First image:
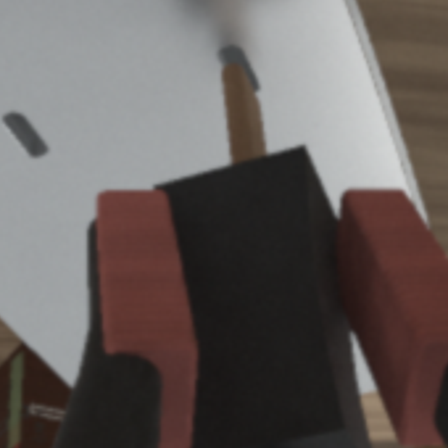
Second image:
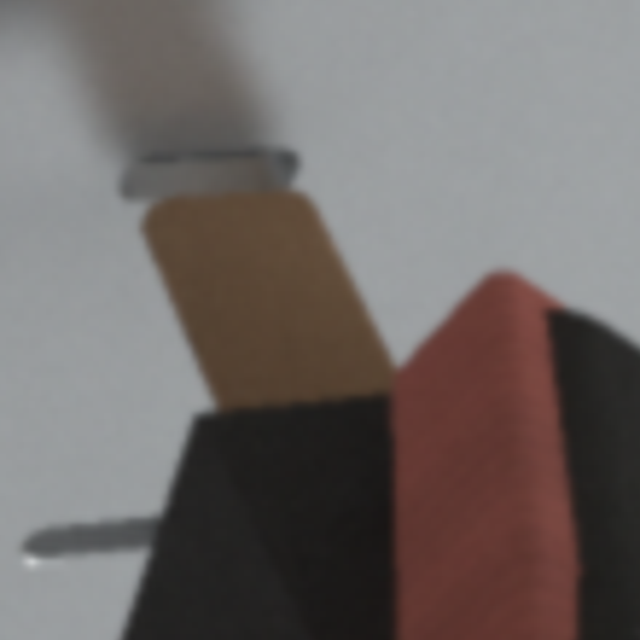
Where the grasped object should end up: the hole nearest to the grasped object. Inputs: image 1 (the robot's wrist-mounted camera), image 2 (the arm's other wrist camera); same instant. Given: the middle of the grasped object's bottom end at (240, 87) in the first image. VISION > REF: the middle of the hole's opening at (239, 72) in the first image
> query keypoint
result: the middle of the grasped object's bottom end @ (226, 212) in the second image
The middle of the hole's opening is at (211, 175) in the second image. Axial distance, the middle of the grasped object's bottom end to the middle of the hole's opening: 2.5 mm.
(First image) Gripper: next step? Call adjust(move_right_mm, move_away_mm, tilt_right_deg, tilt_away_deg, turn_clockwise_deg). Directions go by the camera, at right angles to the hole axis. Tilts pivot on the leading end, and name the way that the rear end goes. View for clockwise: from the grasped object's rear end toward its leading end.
adjust(0.0, 0.1, 0, 0, 0)
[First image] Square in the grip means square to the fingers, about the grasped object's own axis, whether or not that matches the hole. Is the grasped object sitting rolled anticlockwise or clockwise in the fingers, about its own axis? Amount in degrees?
25 degrees anticlockwise
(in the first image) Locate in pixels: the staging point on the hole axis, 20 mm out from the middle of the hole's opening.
(255, 208)
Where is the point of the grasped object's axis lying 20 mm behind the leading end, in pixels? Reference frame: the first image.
(257, 226)
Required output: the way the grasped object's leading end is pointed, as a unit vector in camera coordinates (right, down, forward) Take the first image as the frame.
[0.02, -0.79, 0.61]
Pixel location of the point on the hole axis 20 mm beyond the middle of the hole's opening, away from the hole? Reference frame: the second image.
(358, 490)
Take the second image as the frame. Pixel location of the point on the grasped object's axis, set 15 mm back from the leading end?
(335, 448)
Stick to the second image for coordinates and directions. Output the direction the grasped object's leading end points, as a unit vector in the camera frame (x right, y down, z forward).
[-0.35, -0.57, 0.74]
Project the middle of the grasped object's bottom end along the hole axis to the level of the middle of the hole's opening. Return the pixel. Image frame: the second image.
(210, 176)
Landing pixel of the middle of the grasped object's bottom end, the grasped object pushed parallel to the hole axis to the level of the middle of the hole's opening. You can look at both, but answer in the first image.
(238, 71)
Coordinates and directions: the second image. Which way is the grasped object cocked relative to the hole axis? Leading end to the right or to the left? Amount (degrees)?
0 degrees
